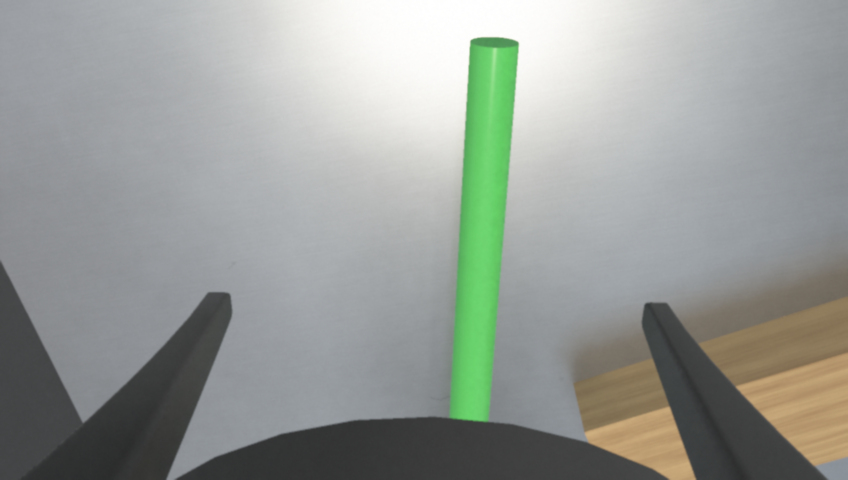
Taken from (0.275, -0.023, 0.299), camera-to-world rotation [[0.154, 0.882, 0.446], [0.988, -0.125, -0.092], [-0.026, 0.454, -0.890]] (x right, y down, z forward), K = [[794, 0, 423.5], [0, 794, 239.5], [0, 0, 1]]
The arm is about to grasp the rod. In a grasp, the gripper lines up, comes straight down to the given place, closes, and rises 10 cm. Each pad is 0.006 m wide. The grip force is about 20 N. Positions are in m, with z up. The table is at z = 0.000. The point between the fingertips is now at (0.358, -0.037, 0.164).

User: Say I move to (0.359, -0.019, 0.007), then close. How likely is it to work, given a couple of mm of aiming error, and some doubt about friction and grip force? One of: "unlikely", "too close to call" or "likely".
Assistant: likely
